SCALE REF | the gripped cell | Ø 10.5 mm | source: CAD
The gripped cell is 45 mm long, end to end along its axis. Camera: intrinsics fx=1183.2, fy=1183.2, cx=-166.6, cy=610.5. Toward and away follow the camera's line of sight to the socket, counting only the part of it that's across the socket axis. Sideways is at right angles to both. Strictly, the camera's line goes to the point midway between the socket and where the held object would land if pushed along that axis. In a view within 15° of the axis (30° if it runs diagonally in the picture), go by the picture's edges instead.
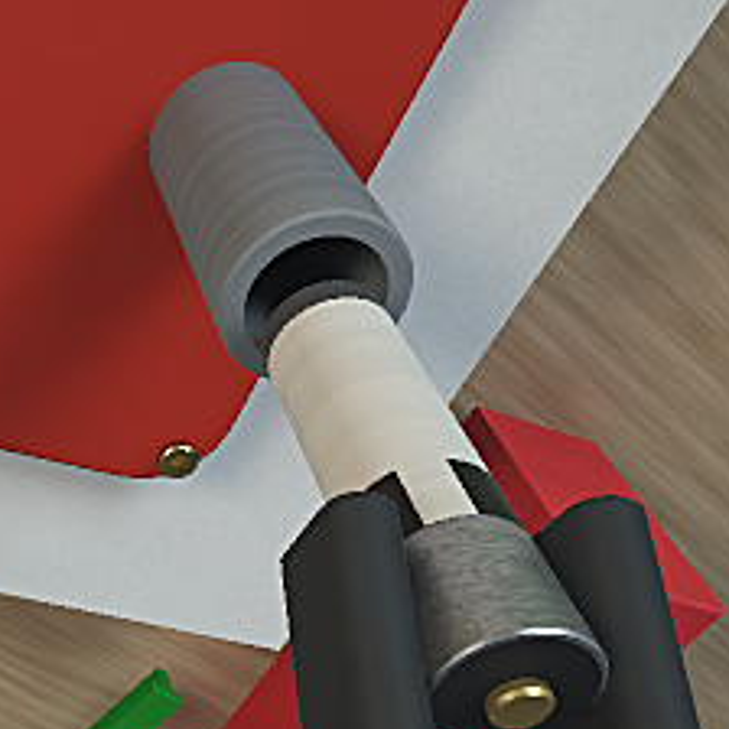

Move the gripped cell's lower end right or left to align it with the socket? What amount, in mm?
Right, 0.8 mm
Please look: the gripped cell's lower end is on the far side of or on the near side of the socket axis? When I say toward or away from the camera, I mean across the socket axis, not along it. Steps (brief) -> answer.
Tip at (320, 333), socket at (315, 301)
Gap along the axis ≈ 2.9 mm
Pushed straight in, it lands at (312, 317)
Its miss has a component of 12.4 px to the far side
Scale that way ≈ 9.39 px/mm
Offset = 12.4 / 9.39 = 1.3 mm
Answer: Far side
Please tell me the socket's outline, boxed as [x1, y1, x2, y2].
[243, 236, 388, 362]
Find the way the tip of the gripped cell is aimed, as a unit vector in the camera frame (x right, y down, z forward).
[0.04, -0.67, 0.74]
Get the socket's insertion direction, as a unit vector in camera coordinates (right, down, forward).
[0.04, -0.67, 0.74]
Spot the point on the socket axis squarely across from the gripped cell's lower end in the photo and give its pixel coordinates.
(324, 317)
